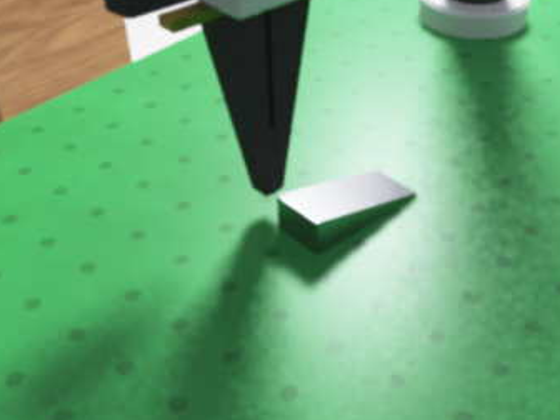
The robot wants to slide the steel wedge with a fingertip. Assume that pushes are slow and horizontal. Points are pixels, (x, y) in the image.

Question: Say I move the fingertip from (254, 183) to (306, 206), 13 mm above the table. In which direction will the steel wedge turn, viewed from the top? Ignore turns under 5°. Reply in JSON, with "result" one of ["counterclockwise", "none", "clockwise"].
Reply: {"result": "counterclockwise"}
